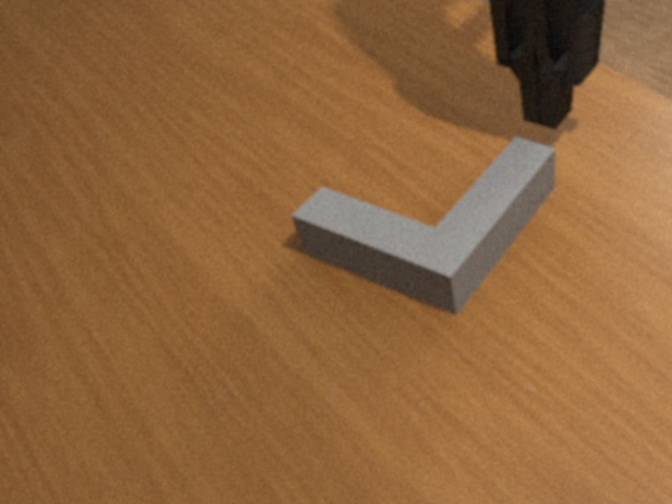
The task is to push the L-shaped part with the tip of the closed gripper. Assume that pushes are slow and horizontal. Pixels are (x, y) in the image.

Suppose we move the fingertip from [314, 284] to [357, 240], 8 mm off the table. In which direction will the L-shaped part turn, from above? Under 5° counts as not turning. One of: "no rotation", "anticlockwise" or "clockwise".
clockwise
